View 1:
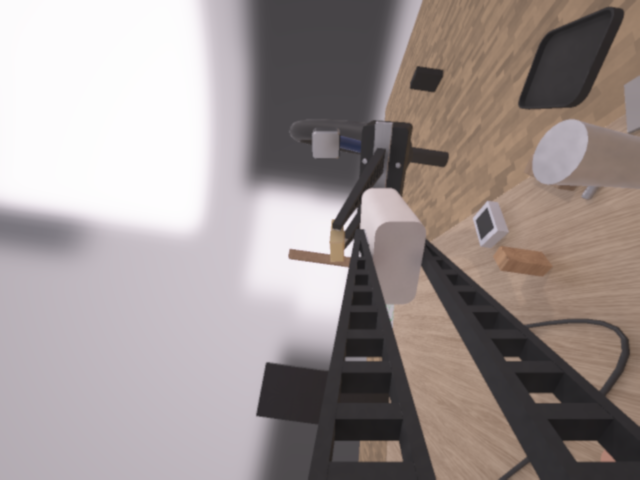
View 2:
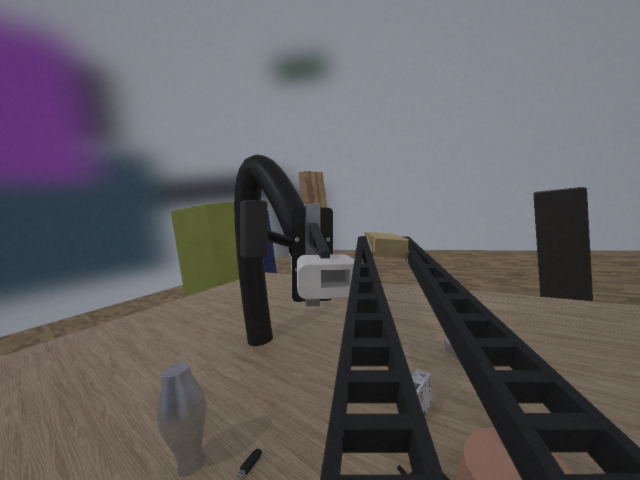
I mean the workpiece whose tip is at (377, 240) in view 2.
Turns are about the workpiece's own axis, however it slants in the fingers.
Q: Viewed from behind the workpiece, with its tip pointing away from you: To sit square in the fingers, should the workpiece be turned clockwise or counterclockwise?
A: counterclockwise
